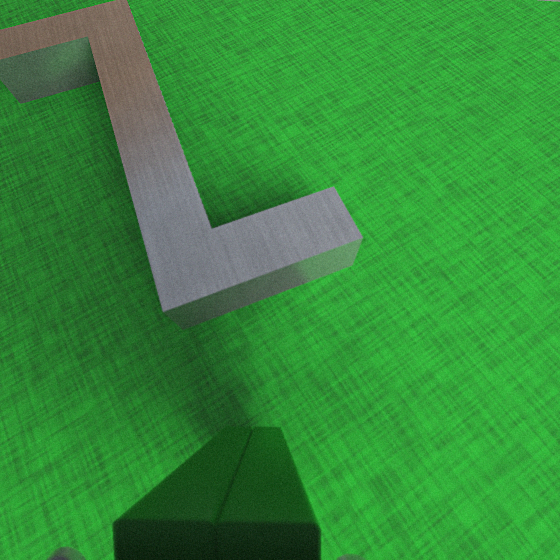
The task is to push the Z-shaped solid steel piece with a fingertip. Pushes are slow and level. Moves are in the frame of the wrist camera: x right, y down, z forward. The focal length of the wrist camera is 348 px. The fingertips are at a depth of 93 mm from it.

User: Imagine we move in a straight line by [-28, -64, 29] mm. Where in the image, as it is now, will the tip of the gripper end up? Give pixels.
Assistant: [178, 225]

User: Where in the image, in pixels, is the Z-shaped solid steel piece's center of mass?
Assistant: [149, 138]

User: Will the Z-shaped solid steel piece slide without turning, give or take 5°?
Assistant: Yes
